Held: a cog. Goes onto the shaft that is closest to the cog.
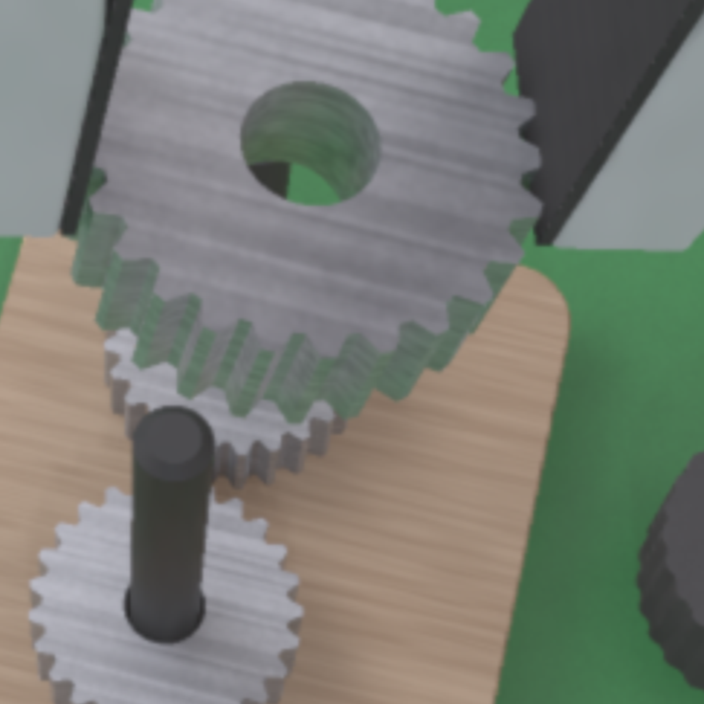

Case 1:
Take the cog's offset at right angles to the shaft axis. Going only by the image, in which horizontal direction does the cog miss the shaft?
Rightward

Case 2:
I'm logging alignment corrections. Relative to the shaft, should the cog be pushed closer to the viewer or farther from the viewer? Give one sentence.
It should be pushed farther from the viewer.

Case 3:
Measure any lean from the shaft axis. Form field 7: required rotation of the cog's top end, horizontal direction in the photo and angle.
Left, 6.9°
